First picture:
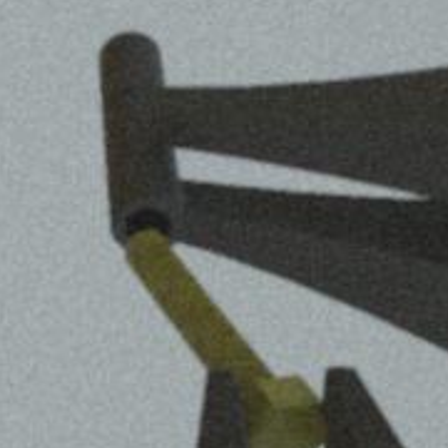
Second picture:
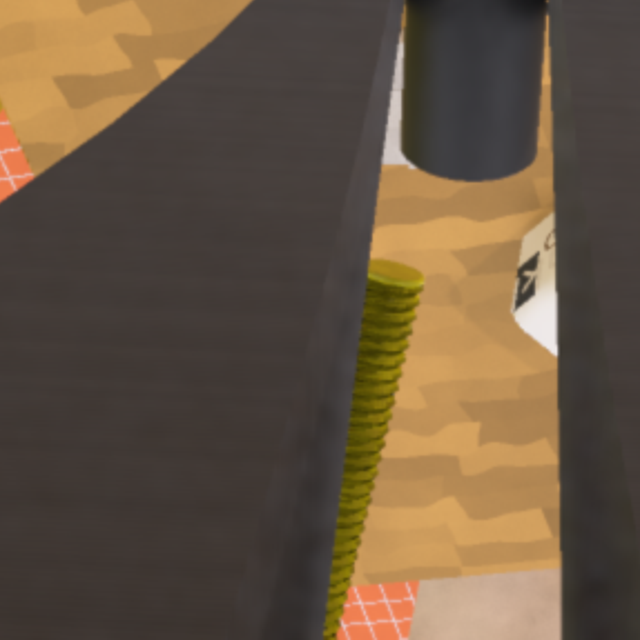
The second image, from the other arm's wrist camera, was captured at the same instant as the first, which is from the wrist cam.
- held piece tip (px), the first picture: [143, 248]
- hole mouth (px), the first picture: [148, 227]
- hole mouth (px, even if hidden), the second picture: [468, 152]
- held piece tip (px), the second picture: [392, 269]
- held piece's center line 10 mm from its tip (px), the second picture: [364, 382]
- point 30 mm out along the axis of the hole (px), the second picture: [451, 463]
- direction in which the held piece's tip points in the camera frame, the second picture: [0.24, -0.97, -0.05]
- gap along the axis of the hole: 12.4 mm
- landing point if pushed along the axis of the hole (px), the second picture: [397, 136]
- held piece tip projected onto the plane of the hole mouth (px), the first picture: [137, 192]
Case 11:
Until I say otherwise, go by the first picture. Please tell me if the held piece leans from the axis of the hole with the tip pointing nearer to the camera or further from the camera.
further
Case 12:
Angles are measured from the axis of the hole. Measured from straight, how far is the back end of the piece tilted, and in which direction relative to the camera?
7°, toward the camera
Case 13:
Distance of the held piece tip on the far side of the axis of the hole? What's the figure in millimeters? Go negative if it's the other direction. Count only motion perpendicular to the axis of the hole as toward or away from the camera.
-6.2
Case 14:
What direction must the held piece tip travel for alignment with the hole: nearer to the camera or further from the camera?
further
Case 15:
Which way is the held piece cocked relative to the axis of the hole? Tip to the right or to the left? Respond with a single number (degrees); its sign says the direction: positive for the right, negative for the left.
-18
